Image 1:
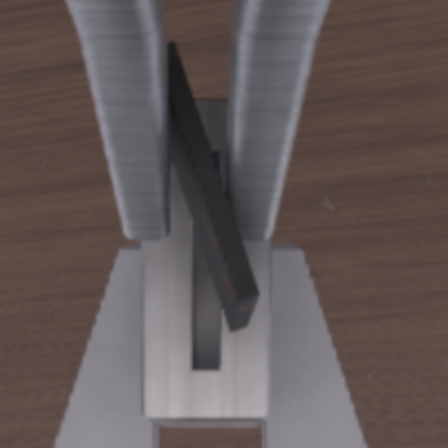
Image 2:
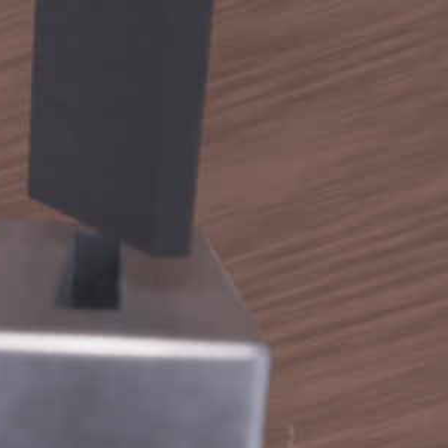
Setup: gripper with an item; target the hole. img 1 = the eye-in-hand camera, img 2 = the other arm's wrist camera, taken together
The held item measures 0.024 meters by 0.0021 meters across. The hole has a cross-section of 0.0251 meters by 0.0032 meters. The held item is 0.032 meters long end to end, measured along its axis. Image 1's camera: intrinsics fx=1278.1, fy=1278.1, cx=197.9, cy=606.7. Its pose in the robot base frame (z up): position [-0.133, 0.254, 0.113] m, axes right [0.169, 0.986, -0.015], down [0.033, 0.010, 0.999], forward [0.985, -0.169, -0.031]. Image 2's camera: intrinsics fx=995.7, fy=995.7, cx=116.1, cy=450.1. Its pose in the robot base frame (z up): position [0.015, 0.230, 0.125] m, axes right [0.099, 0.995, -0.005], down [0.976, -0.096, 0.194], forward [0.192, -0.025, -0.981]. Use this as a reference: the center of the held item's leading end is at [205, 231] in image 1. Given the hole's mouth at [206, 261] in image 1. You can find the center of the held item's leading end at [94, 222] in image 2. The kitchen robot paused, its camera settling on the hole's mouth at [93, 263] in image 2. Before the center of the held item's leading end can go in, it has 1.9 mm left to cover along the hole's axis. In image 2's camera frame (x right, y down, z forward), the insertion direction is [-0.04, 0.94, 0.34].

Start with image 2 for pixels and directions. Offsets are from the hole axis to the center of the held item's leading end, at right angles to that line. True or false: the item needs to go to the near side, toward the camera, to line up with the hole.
True
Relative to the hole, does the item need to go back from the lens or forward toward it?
Forward toward the lens, 3 mm.
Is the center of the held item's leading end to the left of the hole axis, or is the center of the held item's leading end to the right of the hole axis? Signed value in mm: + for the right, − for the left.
0
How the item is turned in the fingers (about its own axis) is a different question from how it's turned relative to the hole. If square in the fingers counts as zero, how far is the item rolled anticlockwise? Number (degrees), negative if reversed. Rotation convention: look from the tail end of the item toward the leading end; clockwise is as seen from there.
19.3
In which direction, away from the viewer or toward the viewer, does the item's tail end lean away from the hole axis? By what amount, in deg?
toward, 0.1 degrees
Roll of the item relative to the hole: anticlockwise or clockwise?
anticlockwise
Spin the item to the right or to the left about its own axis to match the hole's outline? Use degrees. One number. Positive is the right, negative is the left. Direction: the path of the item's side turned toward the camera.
-19.3
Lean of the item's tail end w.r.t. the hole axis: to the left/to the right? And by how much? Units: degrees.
right, 1.5 degrees
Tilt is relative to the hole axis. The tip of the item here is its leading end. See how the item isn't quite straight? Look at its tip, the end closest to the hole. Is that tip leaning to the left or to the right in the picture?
Left
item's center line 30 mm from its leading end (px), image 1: [206, 177]
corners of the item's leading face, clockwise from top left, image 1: [162, 134], [179, 127], [247, 327], [230, 333]
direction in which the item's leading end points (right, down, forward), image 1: [0.00, -0.12, 0.99]
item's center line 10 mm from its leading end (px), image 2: [105, 41]
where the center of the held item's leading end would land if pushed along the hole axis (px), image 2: [93, 254]
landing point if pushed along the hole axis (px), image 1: [205, 234]
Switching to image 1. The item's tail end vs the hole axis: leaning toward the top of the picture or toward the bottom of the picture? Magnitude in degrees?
down, 0.1 degrees
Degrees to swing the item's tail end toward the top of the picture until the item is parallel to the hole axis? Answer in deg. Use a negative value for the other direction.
0.1
